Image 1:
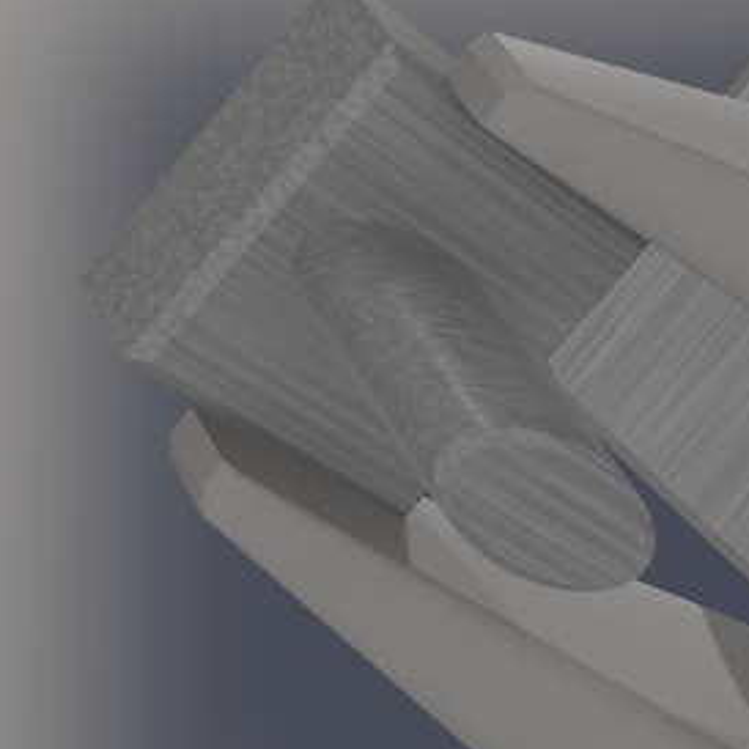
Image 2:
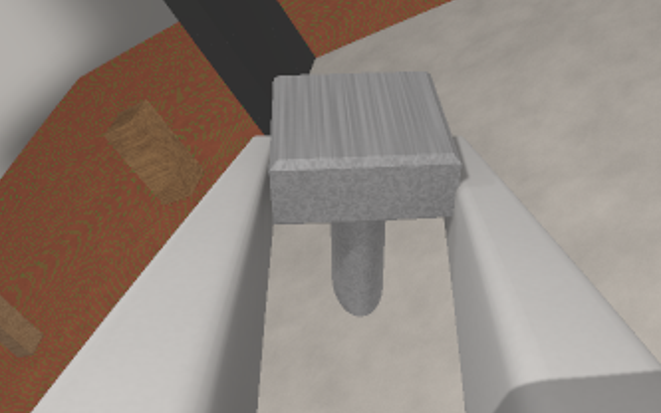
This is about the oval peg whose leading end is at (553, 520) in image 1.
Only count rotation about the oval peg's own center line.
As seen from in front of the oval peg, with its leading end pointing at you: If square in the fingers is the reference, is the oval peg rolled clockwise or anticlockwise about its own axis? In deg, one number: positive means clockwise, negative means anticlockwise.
+4
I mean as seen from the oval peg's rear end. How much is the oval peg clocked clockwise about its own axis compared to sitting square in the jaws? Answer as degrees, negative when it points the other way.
-4
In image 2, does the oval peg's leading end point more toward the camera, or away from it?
Away
